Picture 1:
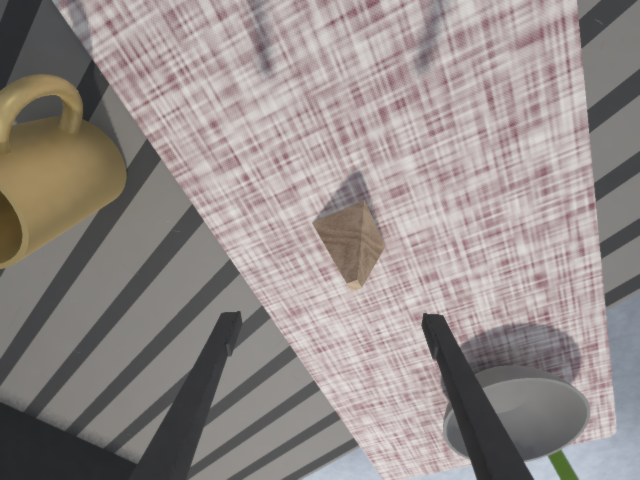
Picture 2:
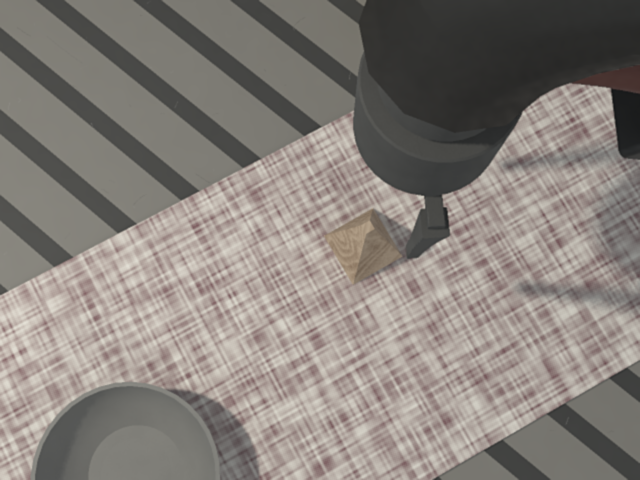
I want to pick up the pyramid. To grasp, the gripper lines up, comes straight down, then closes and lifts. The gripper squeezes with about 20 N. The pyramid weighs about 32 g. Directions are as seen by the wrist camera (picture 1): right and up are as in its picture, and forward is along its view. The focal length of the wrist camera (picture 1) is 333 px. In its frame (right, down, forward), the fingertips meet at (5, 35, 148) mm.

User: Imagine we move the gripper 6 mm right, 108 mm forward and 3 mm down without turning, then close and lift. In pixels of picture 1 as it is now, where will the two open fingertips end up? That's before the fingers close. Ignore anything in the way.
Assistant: (282, 288) and (387, 289)

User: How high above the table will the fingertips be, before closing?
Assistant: 29 mm

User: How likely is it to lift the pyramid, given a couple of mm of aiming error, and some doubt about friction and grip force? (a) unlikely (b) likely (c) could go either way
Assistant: a

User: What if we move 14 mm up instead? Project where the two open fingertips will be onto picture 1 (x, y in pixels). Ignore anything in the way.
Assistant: (241, 286) and (422, 288)

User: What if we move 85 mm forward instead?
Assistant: (270, 288) and (384, 289)
